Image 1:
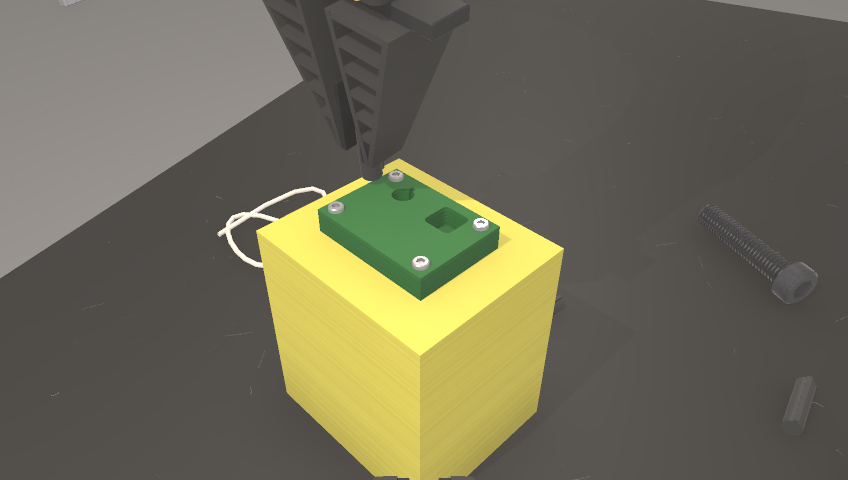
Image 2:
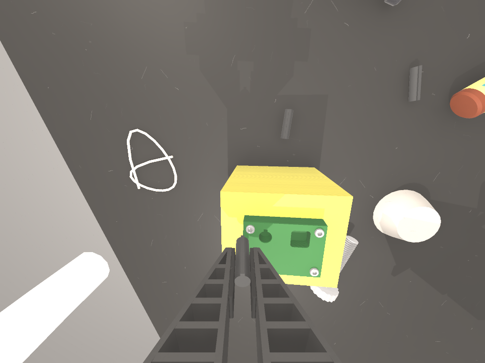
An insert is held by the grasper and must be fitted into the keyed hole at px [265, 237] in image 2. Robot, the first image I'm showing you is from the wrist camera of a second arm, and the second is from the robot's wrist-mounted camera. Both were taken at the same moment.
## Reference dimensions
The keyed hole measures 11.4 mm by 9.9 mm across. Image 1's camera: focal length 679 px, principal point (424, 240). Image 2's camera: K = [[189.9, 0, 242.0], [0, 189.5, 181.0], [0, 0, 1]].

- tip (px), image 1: (372, 173)
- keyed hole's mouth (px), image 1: (403, 194)
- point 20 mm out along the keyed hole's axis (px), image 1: (402, 154)
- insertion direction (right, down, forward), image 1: [0.00, 0.78, 0.62]
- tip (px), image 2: (242, 241)
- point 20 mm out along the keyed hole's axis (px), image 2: (265, 254)
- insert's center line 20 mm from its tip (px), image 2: (242, 262)
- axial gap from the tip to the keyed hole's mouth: 4 mm
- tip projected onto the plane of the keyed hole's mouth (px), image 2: (242, 238)
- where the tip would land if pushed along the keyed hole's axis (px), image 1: (372, 180)
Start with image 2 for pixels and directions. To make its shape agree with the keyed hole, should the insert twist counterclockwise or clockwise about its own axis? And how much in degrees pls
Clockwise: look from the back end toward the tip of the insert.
0°
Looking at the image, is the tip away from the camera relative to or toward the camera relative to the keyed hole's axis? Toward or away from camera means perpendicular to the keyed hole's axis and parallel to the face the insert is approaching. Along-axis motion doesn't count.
away
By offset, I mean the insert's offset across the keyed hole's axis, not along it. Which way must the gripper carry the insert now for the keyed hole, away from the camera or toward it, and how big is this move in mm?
Toward the camera, 3 mm.
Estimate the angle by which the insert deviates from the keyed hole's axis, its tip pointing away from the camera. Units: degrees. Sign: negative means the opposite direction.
-8
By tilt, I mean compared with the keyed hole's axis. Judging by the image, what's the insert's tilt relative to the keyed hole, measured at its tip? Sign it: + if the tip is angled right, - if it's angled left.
-6°
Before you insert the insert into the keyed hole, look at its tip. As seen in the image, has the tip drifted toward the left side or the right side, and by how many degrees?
The left side, 6 degrees
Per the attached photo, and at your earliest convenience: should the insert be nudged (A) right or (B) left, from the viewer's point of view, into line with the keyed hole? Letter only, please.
A
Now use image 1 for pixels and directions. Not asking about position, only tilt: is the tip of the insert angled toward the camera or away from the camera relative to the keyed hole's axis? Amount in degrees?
away, 9°
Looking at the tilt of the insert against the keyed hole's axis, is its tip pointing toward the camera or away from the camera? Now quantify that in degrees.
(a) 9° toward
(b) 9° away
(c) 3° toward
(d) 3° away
b
